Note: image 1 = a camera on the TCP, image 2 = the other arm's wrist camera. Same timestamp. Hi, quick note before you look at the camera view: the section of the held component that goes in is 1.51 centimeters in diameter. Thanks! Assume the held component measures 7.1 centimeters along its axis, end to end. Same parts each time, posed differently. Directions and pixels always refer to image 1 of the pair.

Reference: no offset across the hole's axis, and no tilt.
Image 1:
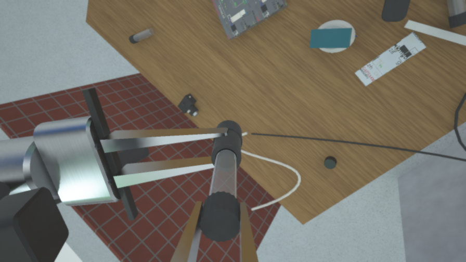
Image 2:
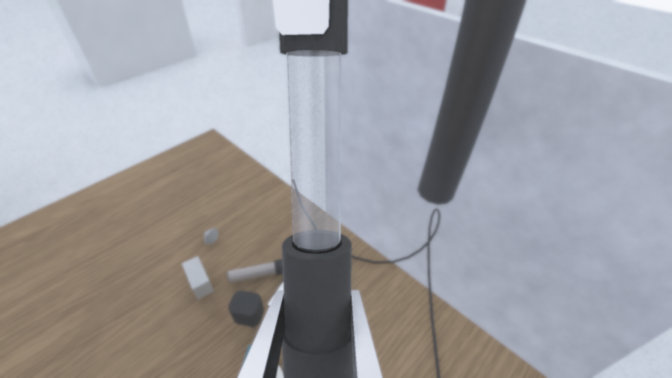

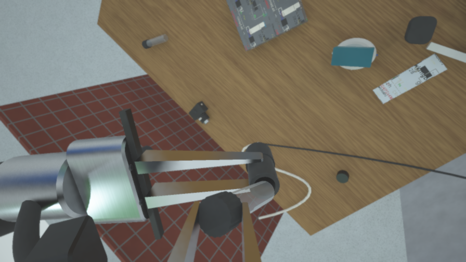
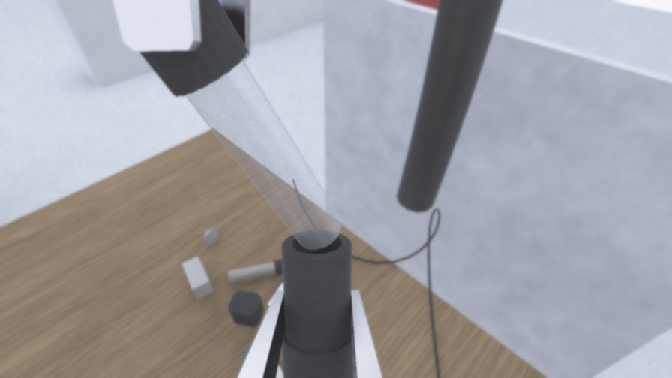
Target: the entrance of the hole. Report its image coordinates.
(264, 186)
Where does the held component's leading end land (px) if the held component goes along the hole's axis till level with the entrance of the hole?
(264, 188)

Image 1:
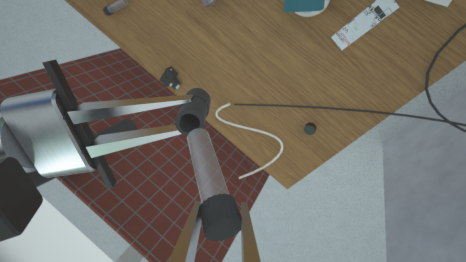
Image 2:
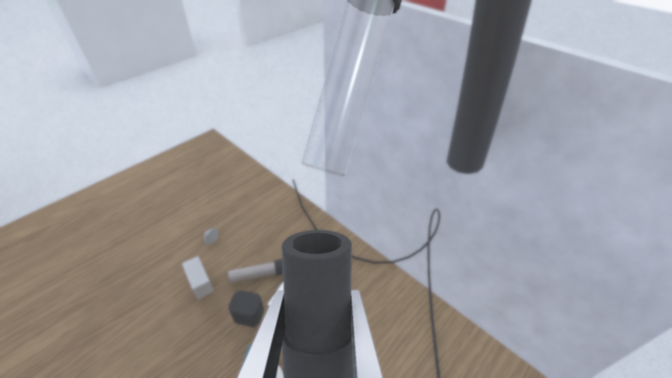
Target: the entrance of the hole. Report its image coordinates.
(189, 123)
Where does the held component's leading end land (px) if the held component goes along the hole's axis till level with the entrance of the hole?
(201, 123)
